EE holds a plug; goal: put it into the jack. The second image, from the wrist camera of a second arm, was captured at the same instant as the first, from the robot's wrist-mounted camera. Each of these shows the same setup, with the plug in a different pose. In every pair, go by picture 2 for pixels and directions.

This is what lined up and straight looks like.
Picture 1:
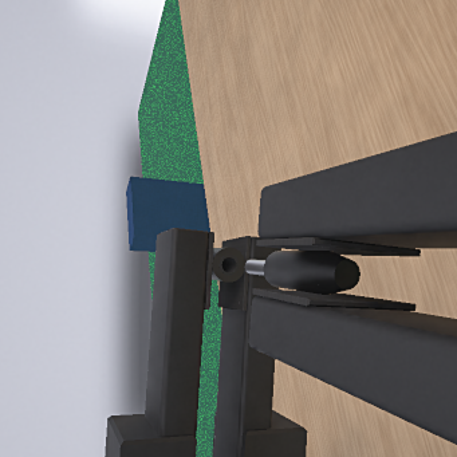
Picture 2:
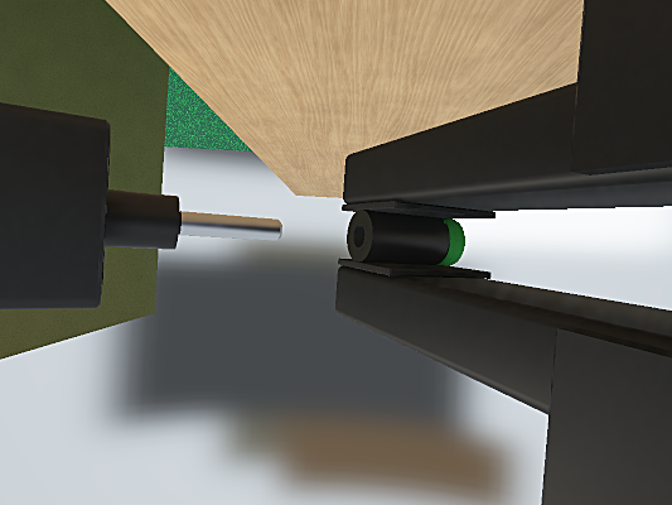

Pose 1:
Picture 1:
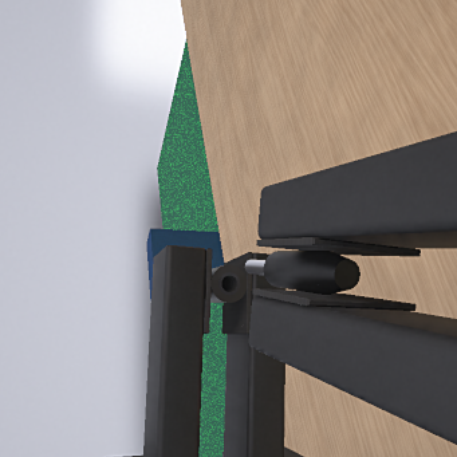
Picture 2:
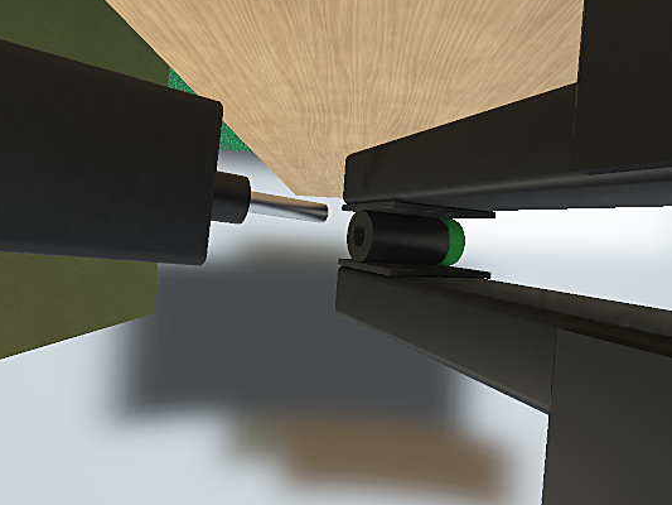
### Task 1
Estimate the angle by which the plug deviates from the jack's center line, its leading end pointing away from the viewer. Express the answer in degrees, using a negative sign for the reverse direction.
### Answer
6
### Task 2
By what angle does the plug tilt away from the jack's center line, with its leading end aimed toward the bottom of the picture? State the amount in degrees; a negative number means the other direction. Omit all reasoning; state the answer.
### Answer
3
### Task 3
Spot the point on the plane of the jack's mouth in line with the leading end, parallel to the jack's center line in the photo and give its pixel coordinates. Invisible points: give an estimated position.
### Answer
[349, 216]
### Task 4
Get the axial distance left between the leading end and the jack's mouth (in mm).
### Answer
5.6

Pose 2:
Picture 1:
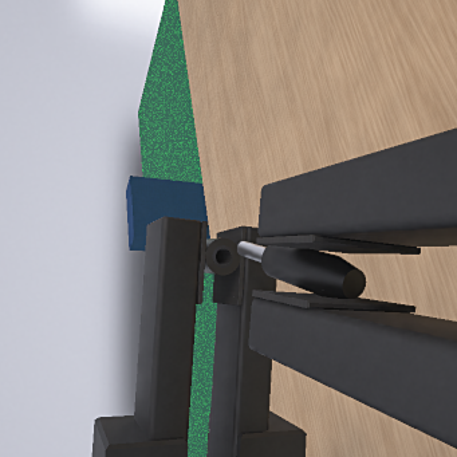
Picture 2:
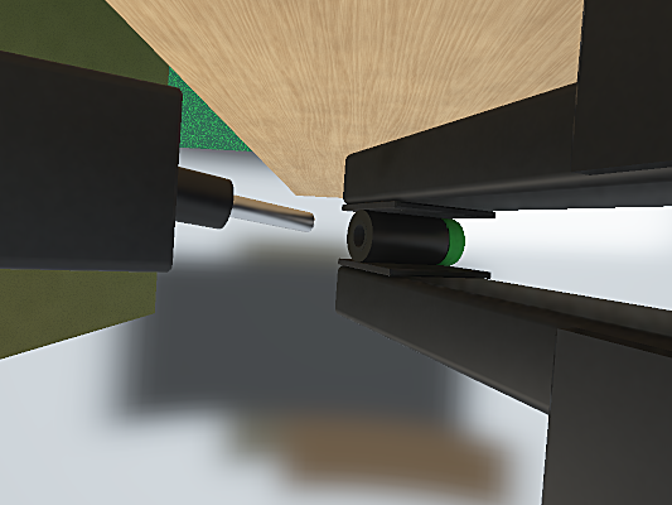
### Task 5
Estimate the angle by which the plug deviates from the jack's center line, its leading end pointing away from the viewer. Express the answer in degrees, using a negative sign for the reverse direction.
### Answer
8
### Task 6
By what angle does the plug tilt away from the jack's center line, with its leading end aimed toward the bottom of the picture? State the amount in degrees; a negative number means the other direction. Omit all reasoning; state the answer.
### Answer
6
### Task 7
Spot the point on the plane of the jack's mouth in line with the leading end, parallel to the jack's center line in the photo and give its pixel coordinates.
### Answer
[353, 226]
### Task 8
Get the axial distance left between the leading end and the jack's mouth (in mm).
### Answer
9.6

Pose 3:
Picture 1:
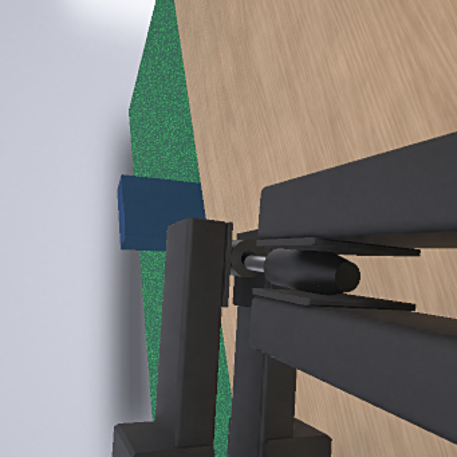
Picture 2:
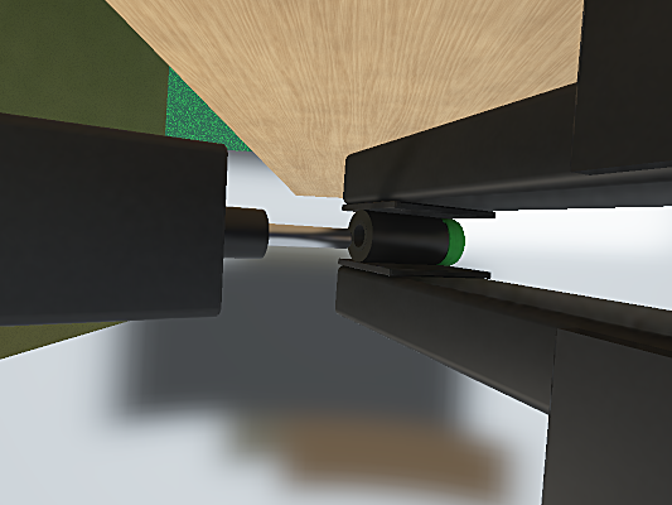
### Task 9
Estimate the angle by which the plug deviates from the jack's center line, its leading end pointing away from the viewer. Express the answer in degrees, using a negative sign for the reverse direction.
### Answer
2
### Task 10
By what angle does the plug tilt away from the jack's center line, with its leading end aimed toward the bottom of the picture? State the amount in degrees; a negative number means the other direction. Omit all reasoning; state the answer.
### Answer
-1
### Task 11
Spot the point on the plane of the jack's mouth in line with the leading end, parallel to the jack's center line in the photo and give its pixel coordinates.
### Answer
[361, 239]
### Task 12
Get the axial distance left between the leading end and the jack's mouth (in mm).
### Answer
2.9

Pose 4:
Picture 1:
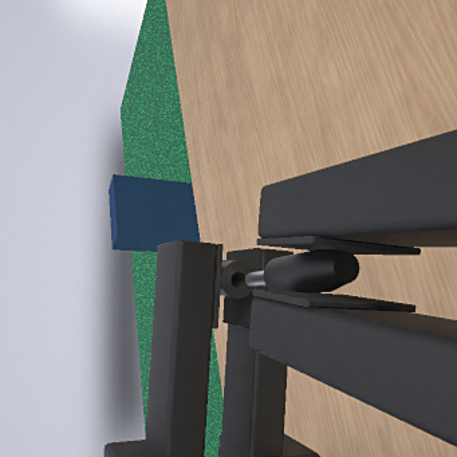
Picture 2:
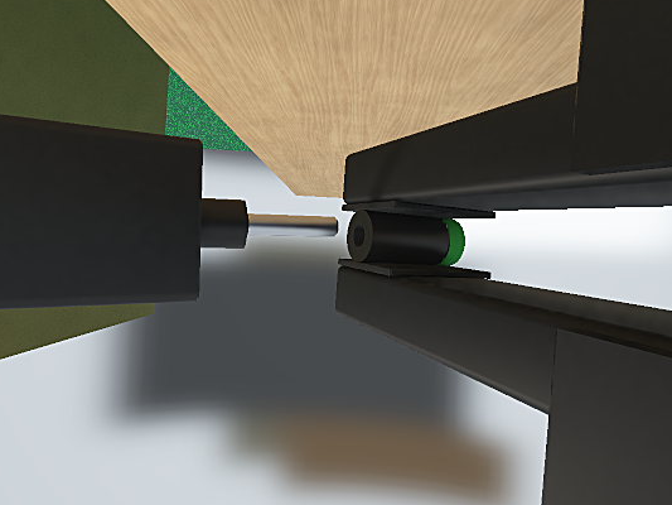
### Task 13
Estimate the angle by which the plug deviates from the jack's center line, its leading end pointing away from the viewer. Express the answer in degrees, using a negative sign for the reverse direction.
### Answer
-6
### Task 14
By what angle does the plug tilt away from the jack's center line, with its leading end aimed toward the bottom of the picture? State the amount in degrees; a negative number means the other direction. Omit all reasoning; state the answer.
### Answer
-3
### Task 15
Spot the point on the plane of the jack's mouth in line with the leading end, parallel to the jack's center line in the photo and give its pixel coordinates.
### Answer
[358, 228]
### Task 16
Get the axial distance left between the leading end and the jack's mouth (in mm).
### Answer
5.1
